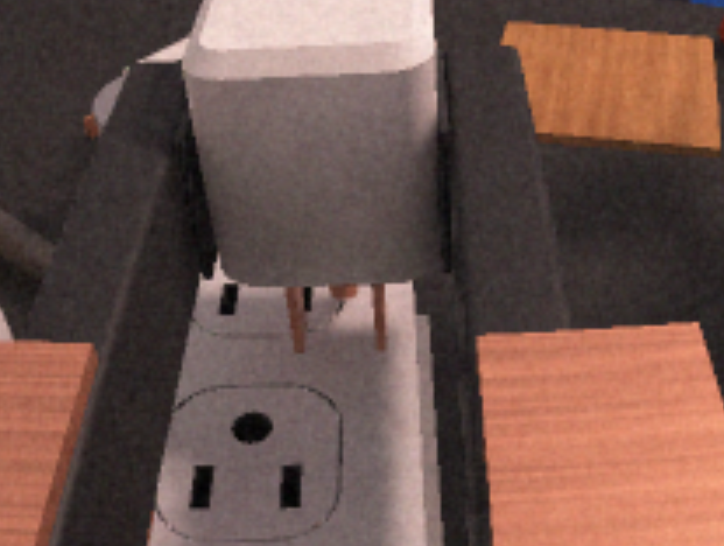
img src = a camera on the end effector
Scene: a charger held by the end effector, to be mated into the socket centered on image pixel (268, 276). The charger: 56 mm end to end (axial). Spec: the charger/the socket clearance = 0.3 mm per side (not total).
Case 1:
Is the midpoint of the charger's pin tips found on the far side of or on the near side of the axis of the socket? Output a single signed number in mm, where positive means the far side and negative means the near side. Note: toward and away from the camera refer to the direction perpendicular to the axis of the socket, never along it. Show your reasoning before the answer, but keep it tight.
Leading end at (343,317), socket at (268,276)
Gap along the axis ≈ 2.1 mm
Pushed straight in, it lands at (344,326)
Its miss has a component of 59.1 px to the near side
Scale that way ≈ 4.06 px/mm
Offset = 59.1 / 4.06 = 14.6 mm
=> -14.6
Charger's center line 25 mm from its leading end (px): (329,193)
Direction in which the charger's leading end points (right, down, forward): [0.05, 0.83, 0.56]
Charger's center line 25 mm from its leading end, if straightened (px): (329,193)
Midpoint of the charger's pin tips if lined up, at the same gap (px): (266,267)
